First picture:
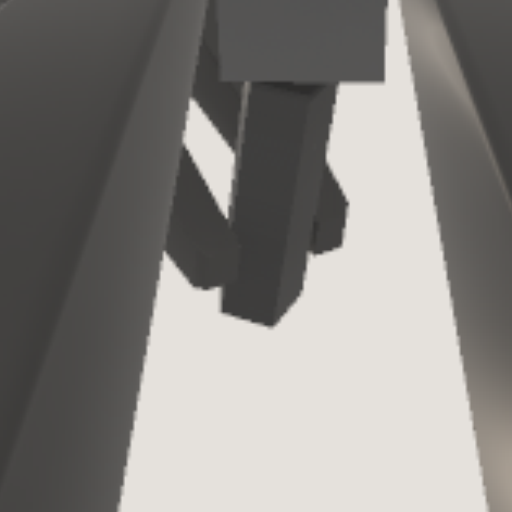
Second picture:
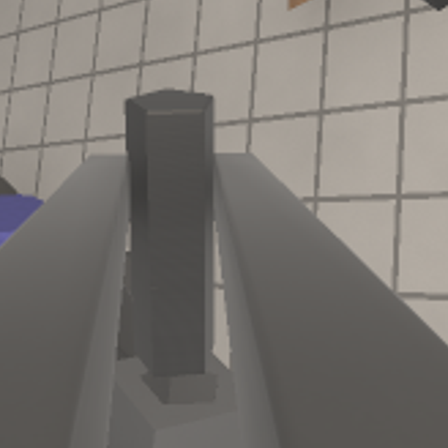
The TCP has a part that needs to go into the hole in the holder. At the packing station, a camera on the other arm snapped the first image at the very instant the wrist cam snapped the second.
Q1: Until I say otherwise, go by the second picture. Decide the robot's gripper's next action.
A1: Tilt the part's tail end 7° right and 3° away from the camera, pivoting on its tip. Roll it 5° counterclockwise, as seen from its tail end. Shift the part 0.0017 m right and 0.0011 m away from the camera. Then push it straight in.
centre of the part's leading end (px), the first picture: x=290, y=66
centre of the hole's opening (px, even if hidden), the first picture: x=303, y=35
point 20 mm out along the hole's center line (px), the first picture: x=304, y=141
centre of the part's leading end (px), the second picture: x=175, y=357
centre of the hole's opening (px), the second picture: x=181, y=383
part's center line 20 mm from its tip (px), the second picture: x=173, y=256
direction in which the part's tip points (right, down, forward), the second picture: [0.02, 0.94, 0.35]
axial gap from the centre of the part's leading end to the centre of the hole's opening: 0.0056 m
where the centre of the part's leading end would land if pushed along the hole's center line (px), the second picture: x=172, y=385
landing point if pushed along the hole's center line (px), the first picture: x=290, y=35
